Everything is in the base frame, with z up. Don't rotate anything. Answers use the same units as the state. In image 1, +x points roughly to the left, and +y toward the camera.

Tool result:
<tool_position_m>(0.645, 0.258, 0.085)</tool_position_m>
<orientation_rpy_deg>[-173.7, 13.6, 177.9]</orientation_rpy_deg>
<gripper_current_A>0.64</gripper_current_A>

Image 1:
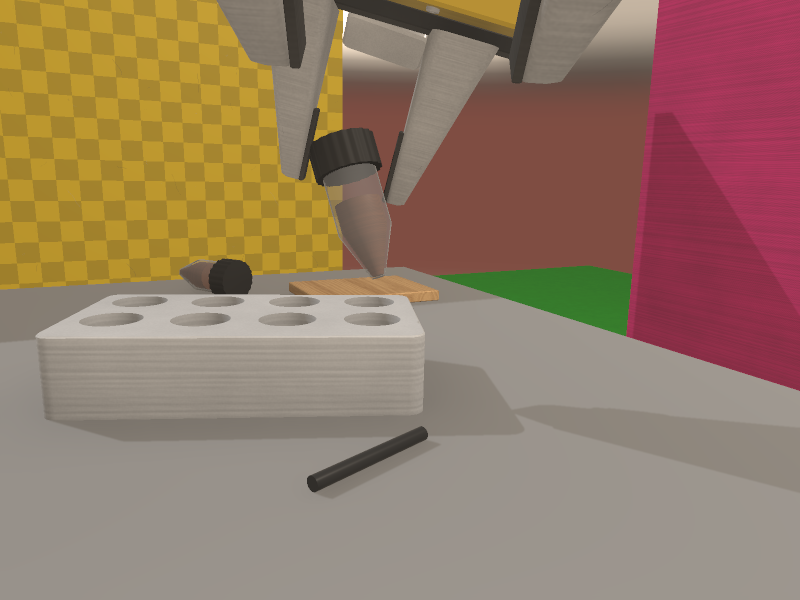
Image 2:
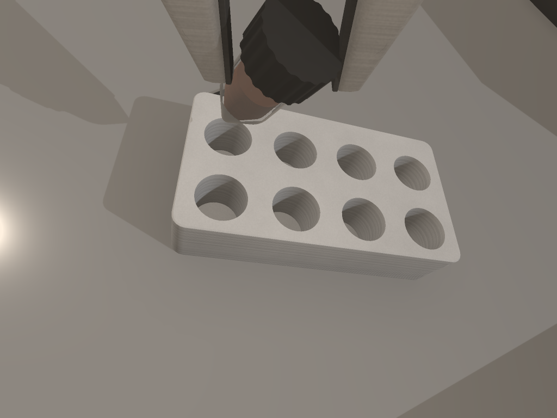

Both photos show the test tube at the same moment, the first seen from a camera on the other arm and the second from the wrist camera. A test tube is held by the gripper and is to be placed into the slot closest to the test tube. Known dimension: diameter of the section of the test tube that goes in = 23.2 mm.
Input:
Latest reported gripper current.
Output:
0.64 A

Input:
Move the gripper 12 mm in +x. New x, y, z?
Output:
(0.657, 0.258, 0.085)
